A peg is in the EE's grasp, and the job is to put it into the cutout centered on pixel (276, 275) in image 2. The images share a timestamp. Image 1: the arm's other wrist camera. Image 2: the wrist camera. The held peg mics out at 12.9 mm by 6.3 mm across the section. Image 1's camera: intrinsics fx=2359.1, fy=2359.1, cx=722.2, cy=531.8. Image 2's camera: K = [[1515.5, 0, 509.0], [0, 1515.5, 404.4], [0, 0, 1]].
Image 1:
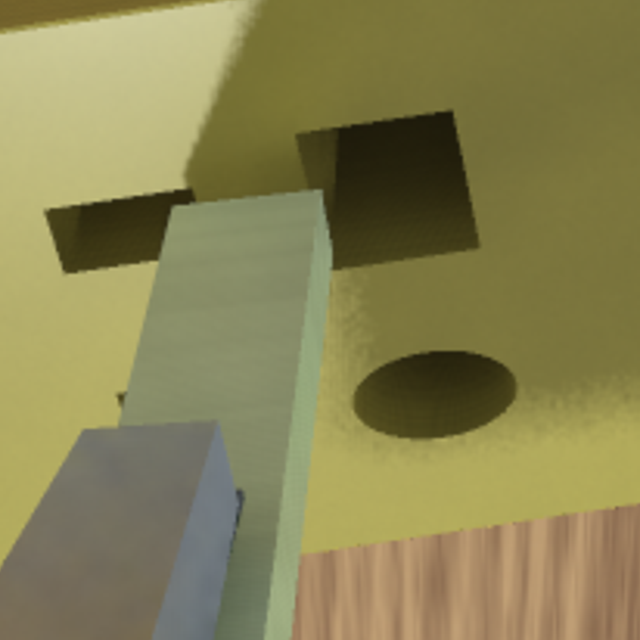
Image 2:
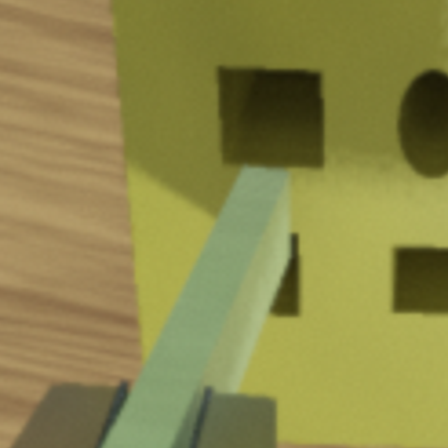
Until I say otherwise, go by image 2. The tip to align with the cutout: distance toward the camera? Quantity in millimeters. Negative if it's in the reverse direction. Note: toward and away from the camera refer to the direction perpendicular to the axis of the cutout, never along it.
-11.2
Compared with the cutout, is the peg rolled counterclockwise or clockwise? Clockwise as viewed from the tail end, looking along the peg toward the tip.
Clockwise
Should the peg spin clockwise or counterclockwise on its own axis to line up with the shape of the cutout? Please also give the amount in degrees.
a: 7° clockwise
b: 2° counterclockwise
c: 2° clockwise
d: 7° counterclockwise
b
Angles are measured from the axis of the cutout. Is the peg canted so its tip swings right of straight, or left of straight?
Right
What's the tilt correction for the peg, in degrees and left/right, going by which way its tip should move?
3° left
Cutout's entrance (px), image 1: (127, 231)
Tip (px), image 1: (253, 230)
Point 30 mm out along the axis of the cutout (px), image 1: (88, 414)
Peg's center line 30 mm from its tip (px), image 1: (224, 397)
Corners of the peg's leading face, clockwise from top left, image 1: (172, 206), (320, 189), (333, 254), (187, 270)
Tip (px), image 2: (267, 212)
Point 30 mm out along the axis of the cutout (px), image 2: (249, 381)
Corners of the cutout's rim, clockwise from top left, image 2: (251, 232), (299, 233), (301, 316), (255, 315)
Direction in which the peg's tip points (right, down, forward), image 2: [0.05, -0.52, 0.85]
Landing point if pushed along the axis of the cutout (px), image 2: (270, 199)
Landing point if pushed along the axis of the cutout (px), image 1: (256, 207)
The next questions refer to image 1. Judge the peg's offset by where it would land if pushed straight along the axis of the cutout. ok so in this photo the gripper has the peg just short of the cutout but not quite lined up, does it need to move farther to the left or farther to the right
farther to the left
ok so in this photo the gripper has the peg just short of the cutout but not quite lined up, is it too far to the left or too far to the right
too far to the right
